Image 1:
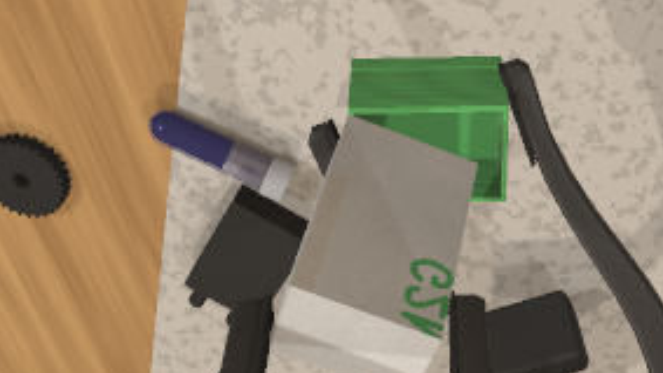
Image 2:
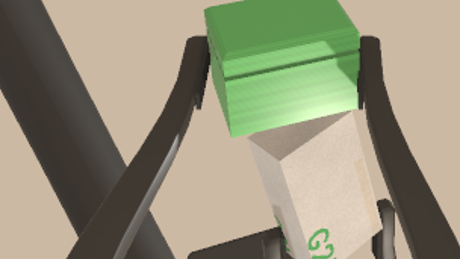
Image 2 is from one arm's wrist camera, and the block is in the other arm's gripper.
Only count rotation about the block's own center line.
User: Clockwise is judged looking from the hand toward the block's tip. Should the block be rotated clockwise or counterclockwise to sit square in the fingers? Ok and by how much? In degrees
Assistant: counterclockwise, 20°

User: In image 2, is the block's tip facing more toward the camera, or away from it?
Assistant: toward

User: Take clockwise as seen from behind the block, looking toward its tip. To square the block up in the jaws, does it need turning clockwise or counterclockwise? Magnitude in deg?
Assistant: counterclockwise, 20°
